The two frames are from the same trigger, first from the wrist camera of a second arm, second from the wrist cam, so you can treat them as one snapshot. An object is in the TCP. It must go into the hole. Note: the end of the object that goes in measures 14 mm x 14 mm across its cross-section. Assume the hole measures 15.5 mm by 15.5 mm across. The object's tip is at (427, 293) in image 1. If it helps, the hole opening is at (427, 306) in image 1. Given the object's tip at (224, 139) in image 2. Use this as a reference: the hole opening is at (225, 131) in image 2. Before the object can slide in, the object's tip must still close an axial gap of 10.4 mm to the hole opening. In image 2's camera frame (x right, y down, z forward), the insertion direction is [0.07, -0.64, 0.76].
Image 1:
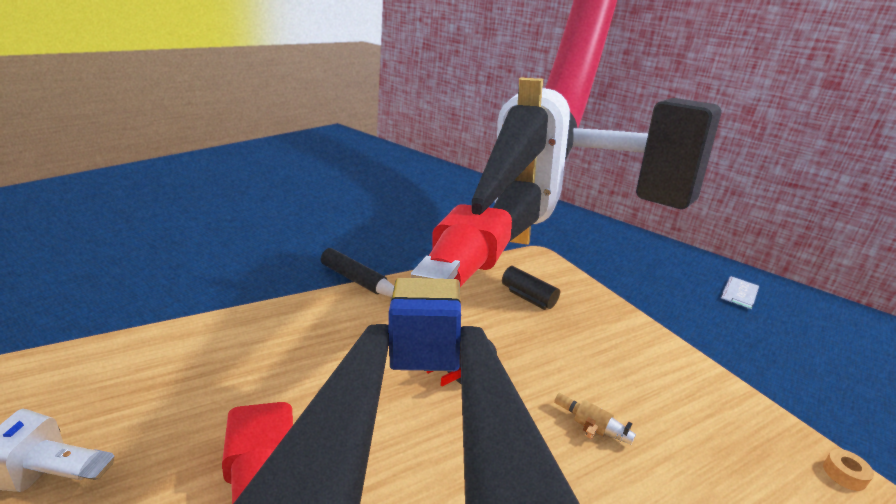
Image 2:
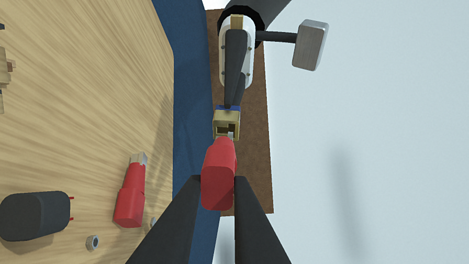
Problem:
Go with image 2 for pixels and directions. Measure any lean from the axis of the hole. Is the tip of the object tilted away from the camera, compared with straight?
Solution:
Yes
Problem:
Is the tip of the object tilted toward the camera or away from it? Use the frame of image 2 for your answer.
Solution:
away
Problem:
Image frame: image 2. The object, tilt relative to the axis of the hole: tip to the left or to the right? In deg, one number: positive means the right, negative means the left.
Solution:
0.0
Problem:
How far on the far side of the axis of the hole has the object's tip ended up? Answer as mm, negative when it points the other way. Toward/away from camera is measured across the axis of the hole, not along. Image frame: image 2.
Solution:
0.2
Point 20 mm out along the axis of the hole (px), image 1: (429, 282)
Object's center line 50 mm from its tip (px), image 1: (467, 243)
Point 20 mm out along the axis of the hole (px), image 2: (223, 146)
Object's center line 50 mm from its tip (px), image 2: (220, 168)
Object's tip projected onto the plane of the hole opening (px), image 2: (225, 131)
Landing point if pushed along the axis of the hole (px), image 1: (426, 306)
